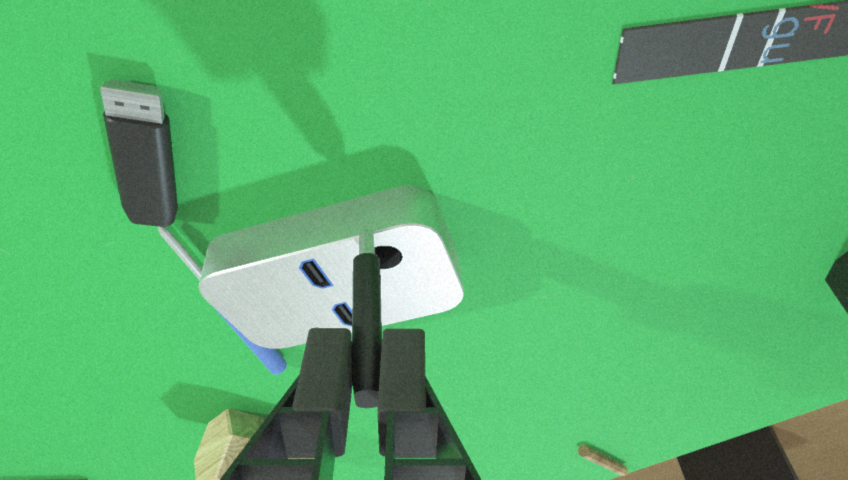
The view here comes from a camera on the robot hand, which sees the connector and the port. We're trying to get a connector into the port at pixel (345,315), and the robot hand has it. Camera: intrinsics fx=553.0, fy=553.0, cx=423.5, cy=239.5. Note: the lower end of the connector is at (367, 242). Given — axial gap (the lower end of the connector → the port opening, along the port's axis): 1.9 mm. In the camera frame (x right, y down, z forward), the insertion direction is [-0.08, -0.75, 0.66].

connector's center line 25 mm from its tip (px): (367, 313)
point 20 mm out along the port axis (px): (344, 363)
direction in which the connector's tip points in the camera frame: [-0.06, -0.82, 0.57]
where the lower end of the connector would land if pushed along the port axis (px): (366, 238)

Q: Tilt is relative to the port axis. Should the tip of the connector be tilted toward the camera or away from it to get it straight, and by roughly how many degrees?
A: Away from the camera, 6°

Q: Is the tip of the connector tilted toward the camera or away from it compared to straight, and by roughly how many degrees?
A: Toward the camera, 6°

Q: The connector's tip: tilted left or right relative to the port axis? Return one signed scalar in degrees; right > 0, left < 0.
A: 0

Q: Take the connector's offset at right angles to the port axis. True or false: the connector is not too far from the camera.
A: True

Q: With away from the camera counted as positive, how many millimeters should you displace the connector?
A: 43.7 mm

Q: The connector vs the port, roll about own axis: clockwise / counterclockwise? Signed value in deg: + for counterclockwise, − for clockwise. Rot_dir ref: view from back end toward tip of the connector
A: -18

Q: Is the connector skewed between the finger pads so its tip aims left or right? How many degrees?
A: 3 degrees left

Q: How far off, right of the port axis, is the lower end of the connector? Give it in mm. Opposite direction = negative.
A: 7.1

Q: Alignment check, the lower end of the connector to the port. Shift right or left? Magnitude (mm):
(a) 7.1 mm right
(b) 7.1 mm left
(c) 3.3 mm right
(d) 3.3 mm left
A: b
